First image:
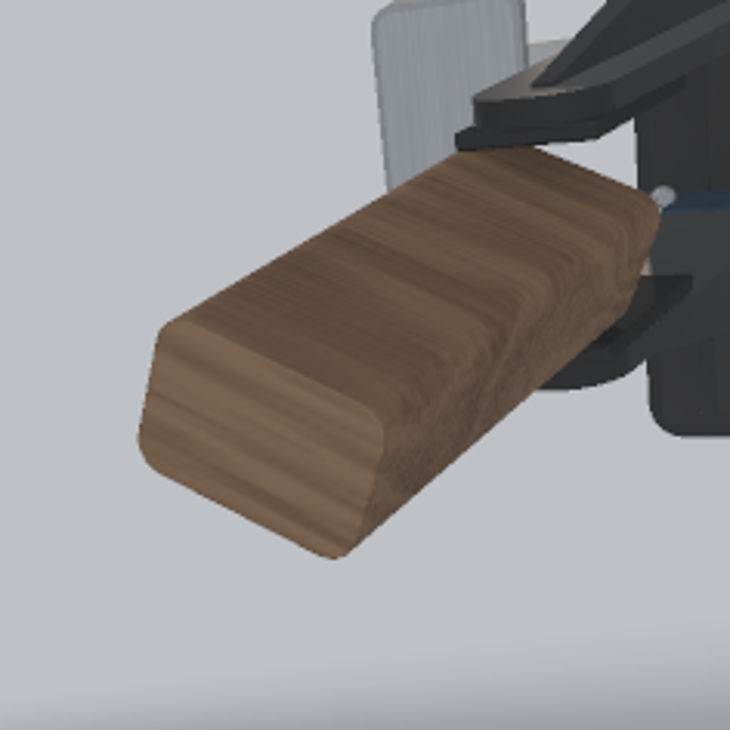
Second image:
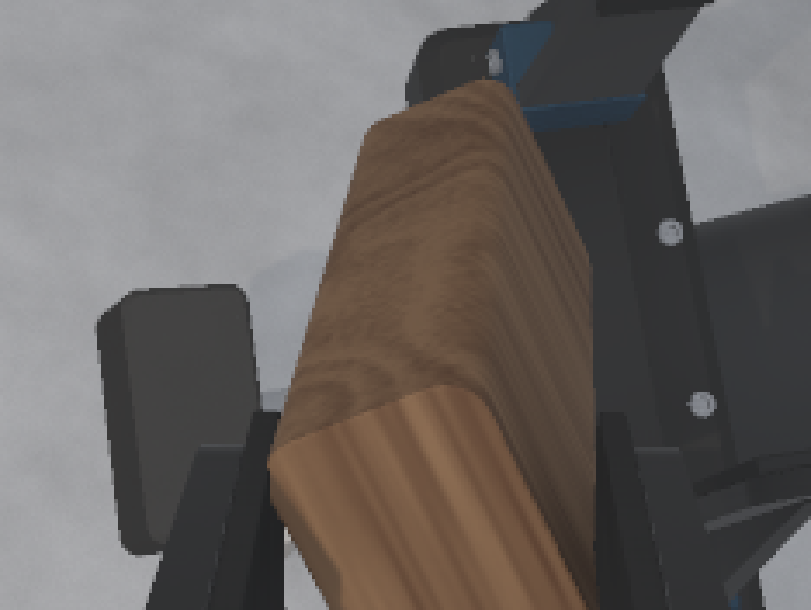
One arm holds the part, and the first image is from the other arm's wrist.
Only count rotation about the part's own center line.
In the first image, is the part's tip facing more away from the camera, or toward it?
toward

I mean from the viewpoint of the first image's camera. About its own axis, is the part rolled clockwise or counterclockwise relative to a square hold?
clockwise
